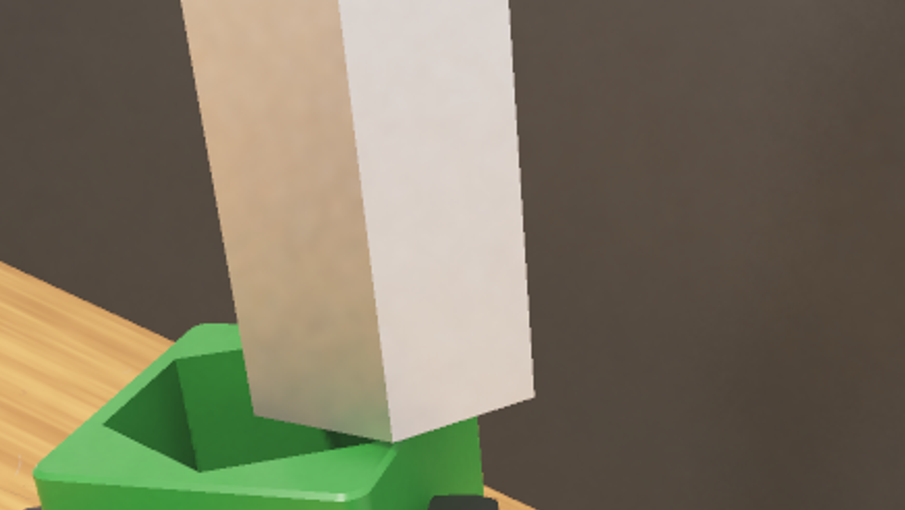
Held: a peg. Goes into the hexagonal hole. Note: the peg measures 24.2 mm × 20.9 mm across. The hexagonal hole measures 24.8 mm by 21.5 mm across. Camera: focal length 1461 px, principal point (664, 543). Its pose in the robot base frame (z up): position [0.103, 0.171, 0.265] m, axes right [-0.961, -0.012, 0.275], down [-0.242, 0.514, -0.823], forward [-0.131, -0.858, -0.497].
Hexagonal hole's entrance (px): (268, 398)
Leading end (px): (398, 372)
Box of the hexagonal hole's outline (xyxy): [111, 339, 418, 468]
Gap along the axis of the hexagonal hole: 1 mm
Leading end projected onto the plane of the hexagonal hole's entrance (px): (399, 385)
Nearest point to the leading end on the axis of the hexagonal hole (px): (266, 385)
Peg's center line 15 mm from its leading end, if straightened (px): (376, 186)

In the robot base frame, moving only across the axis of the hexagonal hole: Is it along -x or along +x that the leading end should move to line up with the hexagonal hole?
+x

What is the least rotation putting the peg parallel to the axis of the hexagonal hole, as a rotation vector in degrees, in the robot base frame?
[0, 0, 0]

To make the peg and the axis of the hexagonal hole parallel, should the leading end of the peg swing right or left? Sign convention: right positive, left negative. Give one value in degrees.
0

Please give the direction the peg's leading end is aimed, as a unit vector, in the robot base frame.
[-0.29, -0.01, -0.96]

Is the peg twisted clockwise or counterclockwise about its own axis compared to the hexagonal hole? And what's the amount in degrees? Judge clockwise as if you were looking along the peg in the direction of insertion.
17° counterclockwise

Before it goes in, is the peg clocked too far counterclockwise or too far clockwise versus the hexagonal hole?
counterclockwise
